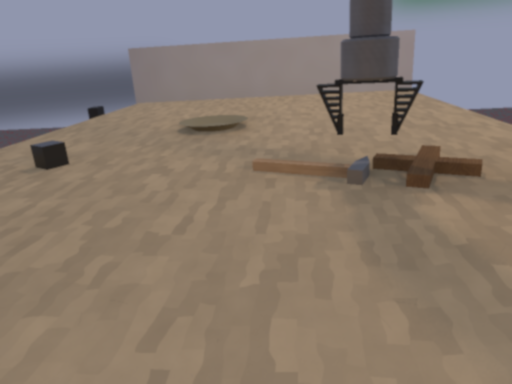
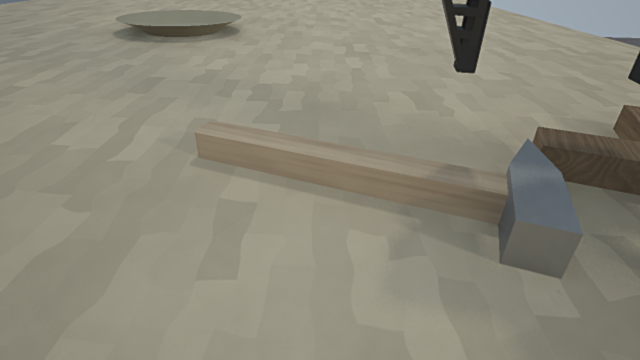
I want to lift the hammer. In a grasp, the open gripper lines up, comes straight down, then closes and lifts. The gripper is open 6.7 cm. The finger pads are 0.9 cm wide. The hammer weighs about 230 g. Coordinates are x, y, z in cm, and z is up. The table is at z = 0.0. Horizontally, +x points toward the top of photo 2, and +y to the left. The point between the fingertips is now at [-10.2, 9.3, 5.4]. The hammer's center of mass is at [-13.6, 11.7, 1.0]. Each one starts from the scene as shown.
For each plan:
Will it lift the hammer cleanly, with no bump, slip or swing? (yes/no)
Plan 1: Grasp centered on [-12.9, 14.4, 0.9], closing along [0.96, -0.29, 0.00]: yes
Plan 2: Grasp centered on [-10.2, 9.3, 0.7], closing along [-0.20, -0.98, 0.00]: no
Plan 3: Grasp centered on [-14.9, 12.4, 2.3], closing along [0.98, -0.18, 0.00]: no
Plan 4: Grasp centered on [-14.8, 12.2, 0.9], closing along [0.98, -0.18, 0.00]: yes
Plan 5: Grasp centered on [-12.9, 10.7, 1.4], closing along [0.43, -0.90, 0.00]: yes
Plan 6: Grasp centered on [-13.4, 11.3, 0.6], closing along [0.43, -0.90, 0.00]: yes
